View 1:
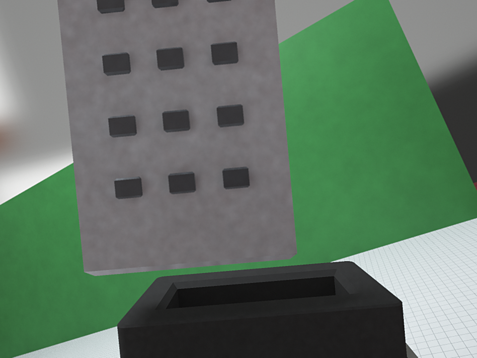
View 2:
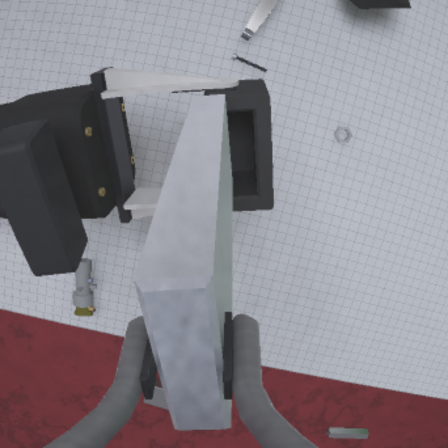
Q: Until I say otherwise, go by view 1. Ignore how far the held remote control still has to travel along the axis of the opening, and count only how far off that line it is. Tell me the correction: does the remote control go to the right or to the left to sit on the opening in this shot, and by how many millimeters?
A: To the right, 13 millimeters

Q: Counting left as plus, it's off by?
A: 13 mm

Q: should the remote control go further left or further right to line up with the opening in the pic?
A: further right

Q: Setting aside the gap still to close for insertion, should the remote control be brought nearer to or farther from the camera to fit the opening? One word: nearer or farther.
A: farther

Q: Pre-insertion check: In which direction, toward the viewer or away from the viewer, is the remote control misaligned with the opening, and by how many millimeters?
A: Toward the viewer, 10 mm

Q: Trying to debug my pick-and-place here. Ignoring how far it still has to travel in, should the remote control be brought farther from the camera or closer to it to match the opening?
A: Farther
